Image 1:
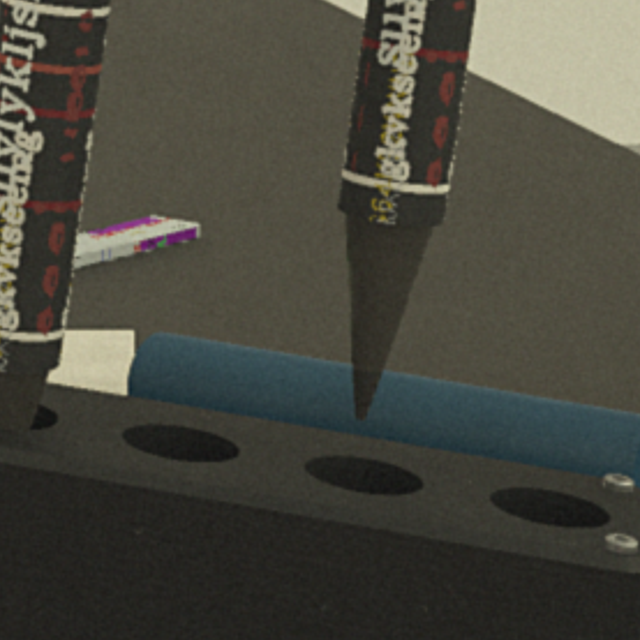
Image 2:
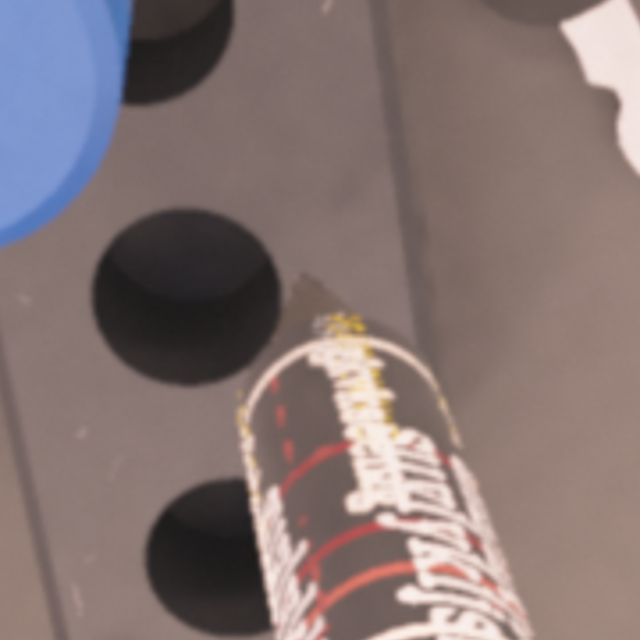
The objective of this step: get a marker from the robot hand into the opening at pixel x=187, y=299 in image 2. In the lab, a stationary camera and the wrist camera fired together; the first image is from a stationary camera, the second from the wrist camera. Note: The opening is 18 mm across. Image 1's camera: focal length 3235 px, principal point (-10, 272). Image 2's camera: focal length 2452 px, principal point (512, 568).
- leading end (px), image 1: (360, 418)
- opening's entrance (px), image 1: (363, 475)
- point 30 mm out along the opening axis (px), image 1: (395, 281)
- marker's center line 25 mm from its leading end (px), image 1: (384, 258)
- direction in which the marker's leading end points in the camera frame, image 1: [-0.12, 0.98, 0.18]
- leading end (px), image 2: (304, 281)
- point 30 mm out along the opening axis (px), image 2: (183, 427)
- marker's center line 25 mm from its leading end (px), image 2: (331, 380)
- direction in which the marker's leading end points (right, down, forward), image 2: [-0.17, -0.43, 0.89]
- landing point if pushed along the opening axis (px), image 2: (302, 261)
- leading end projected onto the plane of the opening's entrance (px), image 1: (354, 452)
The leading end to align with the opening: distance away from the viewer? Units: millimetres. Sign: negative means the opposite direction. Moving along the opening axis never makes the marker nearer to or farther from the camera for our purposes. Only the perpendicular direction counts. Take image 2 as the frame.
3.6
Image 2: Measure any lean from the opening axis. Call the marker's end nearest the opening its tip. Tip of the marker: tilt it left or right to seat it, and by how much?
Right by 3°
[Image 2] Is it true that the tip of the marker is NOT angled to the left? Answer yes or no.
no
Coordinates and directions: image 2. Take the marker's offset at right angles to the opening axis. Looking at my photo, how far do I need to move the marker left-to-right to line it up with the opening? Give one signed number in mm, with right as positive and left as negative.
-10.8 mm
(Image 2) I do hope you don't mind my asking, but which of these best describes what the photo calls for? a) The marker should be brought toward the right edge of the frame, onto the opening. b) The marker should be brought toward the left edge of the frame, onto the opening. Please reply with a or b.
b
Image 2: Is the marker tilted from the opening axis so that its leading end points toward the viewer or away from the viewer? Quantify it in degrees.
away, 1°
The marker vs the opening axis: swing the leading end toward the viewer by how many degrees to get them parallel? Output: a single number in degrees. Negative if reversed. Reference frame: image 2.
1
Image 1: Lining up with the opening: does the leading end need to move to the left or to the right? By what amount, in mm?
right, 1.9 mm
